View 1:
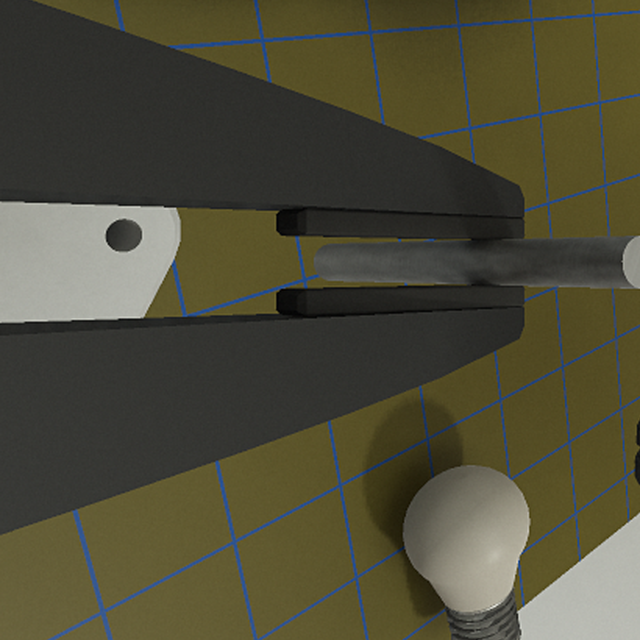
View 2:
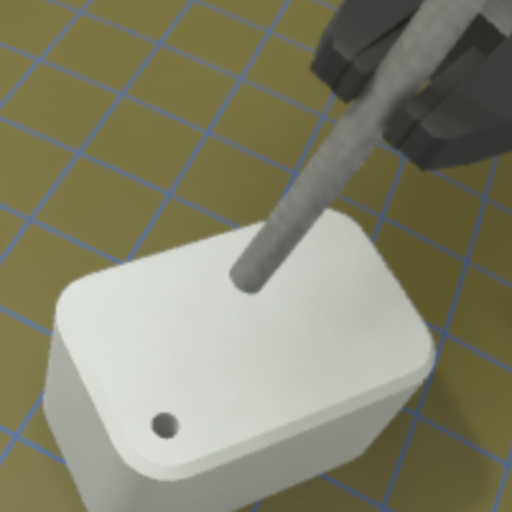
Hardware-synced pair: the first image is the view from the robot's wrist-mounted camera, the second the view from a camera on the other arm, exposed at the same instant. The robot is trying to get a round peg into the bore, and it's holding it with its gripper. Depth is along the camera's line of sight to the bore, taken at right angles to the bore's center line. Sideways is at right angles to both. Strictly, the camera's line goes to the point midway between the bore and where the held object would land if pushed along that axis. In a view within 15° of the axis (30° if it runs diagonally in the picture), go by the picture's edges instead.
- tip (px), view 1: (332, 262)
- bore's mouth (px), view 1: (124, 235)
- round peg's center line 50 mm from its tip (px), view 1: (611, 262)
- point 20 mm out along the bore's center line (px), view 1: (208, 254)
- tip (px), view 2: (245, 278)
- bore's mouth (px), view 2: (165, 425)
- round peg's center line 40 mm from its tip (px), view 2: (428, 37)
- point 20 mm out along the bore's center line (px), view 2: (190, 365)
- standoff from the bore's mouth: 44.6 mm
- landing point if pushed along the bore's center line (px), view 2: (177, 435)
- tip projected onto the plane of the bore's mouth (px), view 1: (124, 218)

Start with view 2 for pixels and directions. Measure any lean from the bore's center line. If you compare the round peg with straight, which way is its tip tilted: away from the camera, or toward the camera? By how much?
Toward the camera, 8 degrees

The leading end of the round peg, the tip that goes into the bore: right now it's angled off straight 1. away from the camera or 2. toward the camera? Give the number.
2

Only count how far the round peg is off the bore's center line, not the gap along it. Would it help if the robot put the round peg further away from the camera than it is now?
Yes

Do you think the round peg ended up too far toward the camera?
Yes

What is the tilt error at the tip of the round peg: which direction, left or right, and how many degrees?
Left, 11°

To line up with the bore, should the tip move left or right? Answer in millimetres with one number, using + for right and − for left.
-2.4
